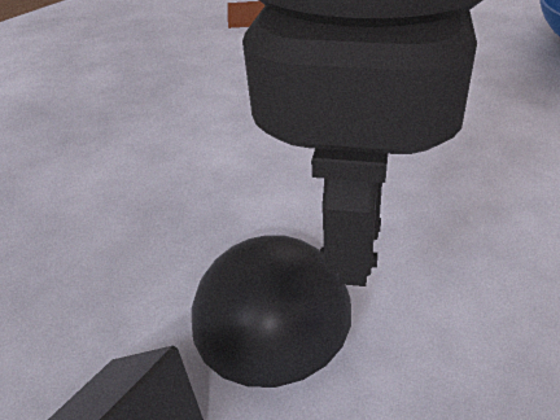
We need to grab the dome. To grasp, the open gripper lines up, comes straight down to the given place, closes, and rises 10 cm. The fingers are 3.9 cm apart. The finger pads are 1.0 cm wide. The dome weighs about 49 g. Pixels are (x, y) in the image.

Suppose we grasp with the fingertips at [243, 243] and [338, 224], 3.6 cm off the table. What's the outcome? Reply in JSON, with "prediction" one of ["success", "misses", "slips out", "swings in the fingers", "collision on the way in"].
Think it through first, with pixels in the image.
Way in: clear.
Between the pads: nothing. They close 0.2 cm short of it.
Answer: {"prediction": "misses"}
